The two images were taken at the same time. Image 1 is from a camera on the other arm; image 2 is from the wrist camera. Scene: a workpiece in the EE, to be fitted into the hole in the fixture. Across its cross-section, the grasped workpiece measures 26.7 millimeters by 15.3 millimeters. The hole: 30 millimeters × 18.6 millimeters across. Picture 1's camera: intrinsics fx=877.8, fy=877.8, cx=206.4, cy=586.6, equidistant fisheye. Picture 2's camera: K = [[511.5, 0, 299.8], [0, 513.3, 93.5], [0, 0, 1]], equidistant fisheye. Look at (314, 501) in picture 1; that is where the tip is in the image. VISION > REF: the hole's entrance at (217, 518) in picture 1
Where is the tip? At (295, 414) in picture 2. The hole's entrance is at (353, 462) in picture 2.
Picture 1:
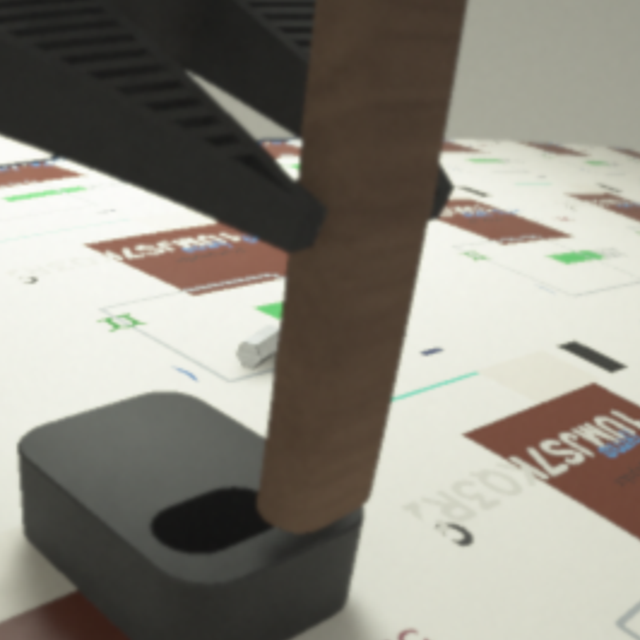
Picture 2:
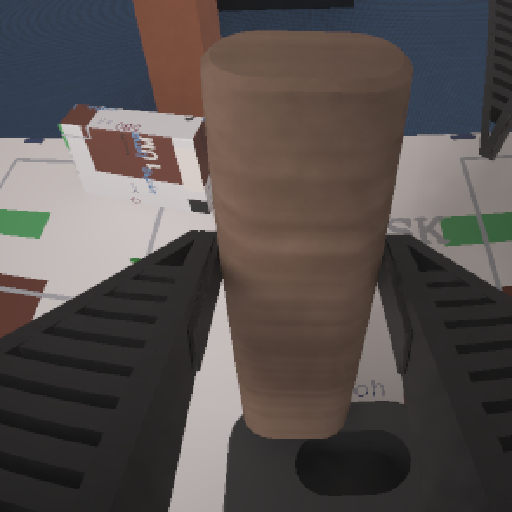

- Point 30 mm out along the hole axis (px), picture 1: (228, 387)
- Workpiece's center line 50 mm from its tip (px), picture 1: (353, 276)
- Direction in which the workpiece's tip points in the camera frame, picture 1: [-0.06, 0.72, 0.70]
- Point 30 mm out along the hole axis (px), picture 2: (359, 430)
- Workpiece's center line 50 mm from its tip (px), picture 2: (298, 308)
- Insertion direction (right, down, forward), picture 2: [0.04, 0.82, 0.57]
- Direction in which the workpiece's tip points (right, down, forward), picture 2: [-0.02, 0.86, 0.51]
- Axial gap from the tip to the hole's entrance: 5.7 mm
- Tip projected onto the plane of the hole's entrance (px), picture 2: (296, 421)
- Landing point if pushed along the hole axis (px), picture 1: (311, 524)
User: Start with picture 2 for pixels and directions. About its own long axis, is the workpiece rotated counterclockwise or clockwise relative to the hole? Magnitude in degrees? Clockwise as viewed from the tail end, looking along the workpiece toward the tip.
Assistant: 0 degrees
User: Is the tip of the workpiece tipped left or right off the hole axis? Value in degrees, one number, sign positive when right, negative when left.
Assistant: -4
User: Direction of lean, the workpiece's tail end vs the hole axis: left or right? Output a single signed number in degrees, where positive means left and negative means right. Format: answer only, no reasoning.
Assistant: -4
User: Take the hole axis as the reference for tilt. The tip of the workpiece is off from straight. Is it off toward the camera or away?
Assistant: toward
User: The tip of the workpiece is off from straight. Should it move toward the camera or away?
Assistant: away
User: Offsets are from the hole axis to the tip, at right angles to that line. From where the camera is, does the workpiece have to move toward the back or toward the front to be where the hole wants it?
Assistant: front
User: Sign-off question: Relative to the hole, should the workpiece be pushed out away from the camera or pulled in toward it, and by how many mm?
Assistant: In toward the camera, 12.6 mm
